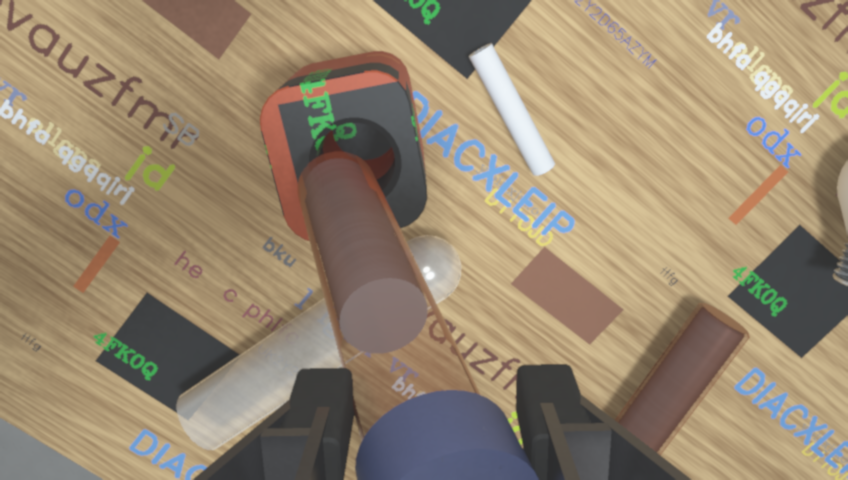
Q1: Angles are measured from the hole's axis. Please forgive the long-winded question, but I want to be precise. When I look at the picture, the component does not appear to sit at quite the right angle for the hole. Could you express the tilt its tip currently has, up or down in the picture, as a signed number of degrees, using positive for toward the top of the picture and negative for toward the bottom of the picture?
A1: +9.2°
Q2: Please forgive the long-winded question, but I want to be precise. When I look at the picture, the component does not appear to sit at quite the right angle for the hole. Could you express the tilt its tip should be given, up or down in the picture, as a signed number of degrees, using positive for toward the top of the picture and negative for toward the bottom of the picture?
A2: -9.2°
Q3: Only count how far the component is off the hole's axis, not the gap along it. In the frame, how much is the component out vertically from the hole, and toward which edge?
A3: 4.3 mm, toward the bottom edge
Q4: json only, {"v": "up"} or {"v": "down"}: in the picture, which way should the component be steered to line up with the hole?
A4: {"v": "up"}
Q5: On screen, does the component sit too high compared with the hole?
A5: No
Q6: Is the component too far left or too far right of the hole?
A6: left
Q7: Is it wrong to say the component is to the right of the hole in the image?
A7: Yes
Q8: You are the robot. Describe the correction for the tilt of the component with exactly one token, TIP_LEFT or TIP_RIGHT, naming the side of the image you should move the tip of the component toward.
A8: TIP_RIGHT
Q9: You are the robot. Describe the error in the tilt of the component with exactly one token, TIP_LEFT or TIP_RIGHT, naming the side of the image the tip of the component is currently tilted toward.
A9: TIP_LEFT
